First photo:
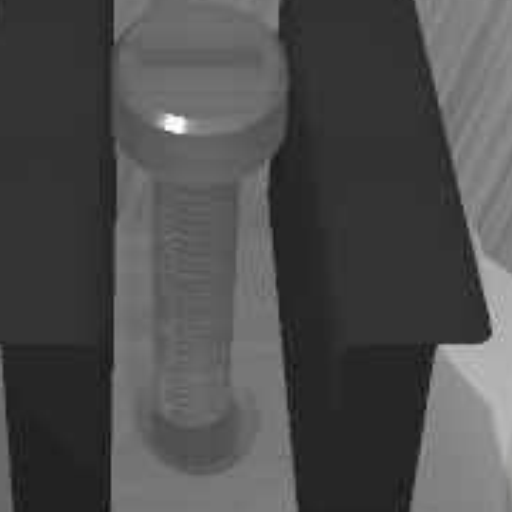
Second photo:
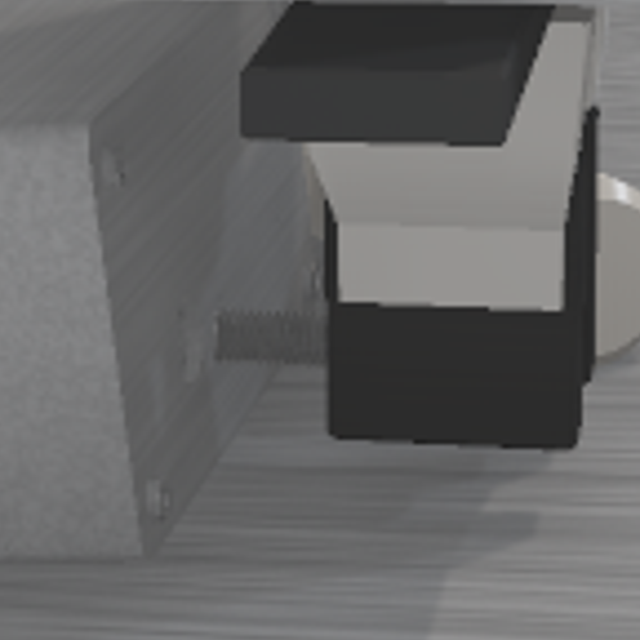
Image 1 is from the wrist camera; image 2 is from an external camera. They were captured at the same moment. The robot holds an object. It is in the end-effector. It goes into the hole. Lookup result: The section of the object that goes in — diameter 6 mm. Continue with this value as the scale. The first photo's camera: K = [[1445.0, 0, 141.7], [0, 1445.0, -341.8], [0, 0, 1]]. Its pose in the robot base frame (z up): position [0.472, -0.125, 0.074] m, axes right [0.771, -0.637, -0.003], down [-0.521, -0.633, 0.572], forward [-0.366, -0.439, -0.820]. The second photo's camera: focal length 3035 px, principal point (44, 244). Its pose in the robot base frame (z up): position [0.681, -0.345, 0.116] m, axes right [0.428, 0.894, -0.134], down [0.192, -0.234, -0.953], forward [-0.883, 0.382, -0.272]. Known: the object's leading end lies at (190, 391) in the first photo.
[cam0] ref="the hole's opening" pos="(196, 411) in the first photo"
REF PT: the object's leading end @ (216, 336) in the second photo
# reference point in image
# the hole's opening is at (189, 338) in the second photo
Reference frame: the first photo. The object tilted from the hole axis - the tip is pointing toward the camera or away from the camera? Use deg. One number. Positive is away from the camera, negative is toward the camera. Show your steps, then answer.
If it were straight, the object would be seen about 29° from end-on
It's seen about 34° from end-on
Its back end leans 34 - 29 = 5° away from the camera, so its tip points toward the camera
Answer: -5
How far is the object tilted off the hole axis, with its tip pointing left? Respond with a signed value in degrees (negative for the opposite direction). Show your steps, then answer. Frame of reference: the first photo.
Tip at (190, 391)
30 mm back along its center line: (198, 100)
If it were straight, that would be at (229, 138)
The difference has a component of 36.7 px left
At about 15.85 px/mm, that's 36.7 / 15.85 = 2.3 mm
Its back end leans asin(2.3 / 30) = 4° that way, so its tip points right
Answer: -4
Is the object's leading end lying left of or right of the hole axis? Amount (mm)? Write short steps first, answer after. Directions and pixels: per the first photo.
Tip at (190, 391), hole at (196, 411)
Gap along the axis ≈ 2.8 mm
Pushed straight in, it lands at (188, 411)
Its miss has a component of 8.8 px left
Scale that way ≈ 13.35 px/mm
Offset = 8.8 / 13.35 = 0.7 mm
Answer: Left, 0.7 mm
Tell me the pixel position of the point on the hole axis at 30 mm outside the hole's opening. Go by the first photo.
(235, 166)
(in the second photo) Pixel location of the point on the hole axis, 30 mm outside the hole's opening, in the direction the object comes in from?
(470, 329)
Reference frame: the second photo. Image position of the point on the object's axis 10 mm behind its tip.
(310, 340)
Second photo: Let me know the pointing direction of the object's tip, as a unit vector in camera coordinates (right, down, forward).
[-0.97, -0.04, 0.24]
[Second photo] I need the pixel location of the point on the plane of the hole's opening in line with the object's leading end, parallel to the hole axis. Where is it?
(191, 336)
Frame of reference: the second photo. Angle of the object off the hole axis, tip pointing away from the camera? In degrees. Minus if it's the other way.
-5
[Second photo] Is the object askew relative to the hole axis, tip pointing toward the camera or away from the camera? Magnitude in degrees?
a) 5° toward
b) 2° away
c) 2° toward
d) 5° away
a
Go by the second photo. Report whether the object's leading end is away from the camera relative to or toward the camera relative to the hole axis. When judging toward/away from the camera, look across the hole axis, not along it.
Away
